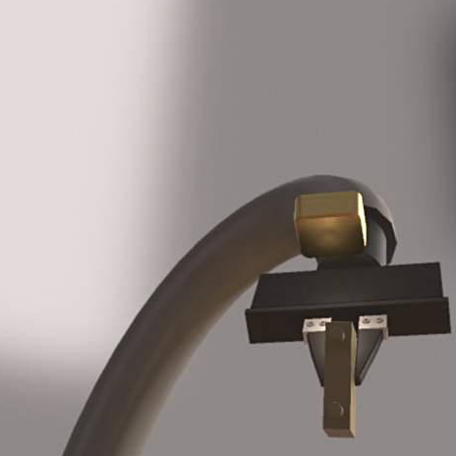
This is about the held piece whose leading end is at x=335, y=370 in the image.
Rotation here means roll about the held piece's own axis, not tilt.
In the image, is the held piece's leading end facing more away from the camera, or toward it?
Toward
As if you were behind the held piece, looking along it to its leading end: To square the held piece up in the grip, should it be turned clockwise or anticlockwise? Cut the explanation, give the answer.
Clockwise
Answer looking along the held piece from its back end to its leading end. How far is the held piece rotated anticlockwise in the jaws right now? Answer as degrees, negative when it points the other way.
4
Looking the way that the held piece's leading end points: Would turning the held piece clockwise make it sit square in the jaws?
Yes
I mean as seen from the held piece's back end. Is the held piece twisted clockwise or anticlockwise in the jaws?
Anticlockwise
